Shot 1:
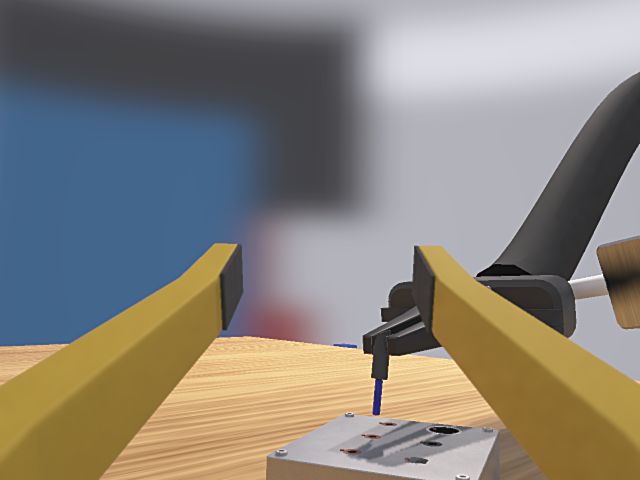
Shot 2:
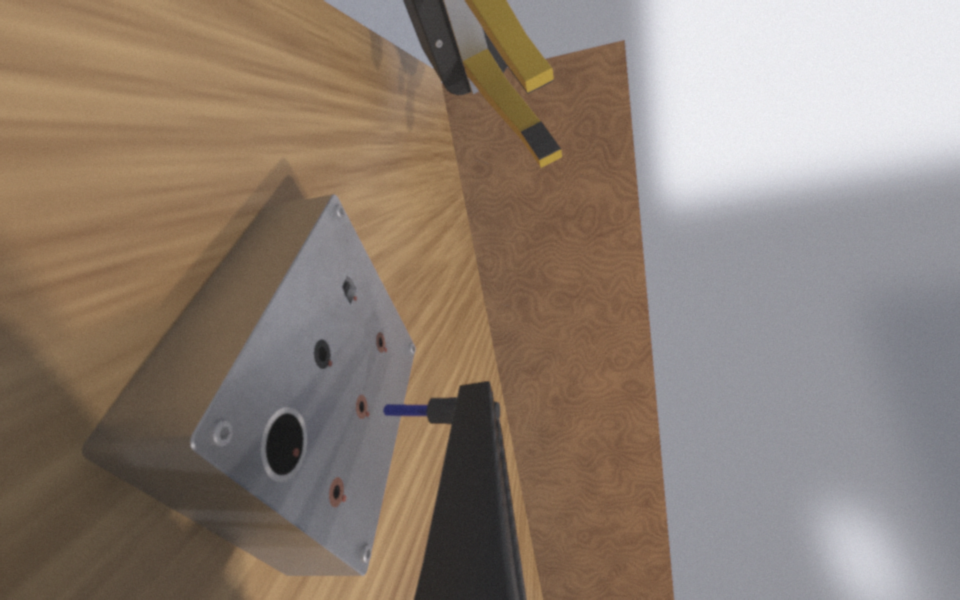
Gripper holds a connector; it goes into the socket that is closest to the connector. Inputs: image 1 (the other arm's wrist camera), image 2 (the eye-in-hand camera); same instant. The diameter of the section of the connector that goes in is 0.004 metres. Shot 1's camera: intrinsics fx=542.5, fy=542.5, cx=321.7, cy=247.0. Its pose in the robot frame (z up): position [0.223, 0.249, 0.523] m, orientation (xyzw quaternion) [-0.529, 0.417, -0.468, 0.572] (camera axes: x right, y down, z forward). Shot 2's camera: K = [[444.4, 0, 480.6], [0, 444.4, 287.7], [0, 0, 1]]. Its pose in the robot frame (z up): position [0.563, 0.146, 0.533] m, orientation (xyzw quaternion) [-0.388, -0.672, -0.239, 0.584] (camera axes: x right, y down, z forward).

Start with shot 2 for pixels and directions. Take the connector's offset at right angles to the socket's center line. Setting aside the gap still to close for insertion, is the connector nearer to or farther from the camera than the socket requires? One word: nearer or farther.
nearer

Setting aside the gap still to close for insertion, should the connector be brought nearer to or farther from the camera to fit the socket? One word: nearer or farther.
farther

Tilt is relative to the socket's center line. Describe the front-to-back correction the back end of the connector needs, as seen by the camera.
Leaning away from the camera

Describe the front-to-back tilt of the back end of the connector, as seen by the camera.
Leaning toward the camera

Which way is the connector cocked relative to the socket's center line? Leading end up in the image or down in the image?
up

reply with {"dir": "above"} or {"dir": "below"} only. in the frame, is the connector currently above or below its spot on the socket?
{"dir": "below"}

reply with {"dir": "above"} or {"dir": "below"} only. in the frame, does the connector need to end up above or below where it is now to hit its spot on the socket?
{"dir": "above"}
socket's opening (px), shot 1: (372, 436)
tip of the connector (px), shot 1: (376, 415)
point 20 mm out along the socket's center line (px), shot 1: (372, 396)
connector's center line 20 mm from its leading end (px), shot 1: (379, 375)
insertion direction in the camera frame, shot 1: [-0.02, 1.00, -0.09]
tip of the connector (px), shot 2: (385, 410)
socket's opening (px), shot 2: (361, 406)
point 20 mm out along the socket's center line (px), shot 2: (414, 402)
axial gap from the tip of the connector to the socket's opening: 10.1 mm
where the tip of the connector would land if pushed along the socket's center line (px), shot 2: (358, 412)
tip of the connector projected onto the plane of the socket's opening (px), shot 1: (375, 435)
